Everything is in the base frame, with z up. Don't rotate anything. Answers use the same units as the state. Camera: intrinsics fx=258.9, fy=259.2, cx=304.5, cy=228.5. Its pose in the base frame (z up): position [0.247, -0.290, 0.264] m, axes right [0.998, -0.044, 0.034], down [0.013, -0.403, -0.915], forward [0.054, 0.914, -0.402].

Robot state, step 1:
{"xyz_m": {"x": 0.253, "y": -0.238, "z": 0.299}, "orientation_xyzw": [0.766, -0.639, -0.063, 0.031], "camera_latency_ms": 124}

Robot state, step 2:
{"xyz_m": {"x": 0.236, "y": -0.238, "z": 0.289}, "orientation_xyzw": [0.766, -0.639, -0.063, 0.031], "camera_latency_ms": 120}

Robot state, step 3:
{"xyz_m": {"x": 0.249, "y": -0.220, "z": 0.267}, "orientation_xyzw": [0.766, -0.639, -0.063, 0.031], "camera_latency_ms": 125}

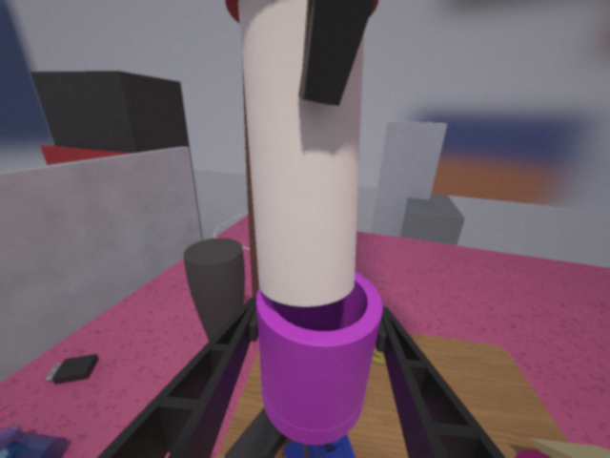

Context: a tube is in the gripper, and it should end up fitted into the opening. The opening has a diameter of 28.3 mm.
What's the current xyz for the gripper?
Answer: {"x": 0.249, "y": -0.220, "z": 0.267}
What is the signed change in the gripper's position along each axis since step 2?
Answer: {"x": 0.013, "y": 0.018, "z": -0.022}
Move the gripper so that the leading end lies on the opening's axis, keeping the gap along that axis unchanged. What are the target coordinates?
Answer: {"x": 0.253, "y": -0.221, "z": 0.267}
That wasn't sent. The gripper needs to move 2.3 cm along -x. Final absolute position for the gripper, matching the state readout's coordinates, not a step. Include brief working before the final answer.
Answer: Now at {"x": 0.249, "y": -0.220, "z": 0.267}
Move by {"x": -0.023, "y": 0.000, "z": 0.000}
x: 0.249 - 0.023 = 0.226
y: -0.220 + 0.000 = -0.220
z: 0.267 + 0.000 = 0.267
So: {"x": 0.226, "y": -0.220, "z": 0.267}
